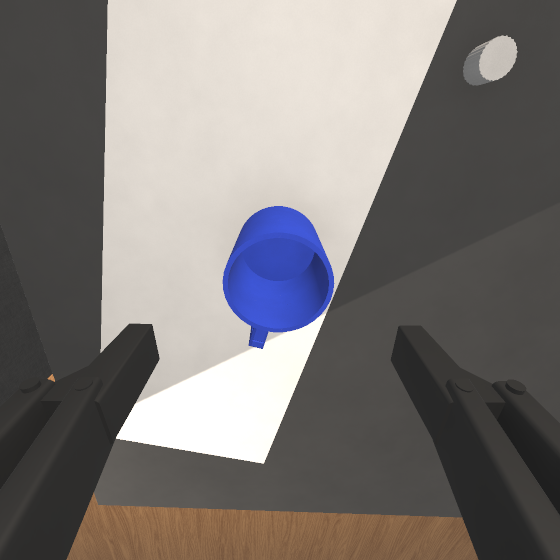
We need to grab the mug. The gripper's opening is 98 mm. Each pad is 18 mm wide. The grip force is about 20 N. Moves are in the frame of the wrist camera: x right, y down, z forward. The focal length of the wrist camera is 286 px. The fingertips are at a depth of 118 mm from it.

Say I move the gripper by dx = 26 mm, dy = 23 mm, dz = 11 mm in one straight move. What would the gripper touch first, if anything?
Nothing

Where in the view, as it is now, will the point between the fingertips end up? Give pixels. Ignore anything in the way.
(334, 388)

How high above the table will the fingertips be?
159 mm
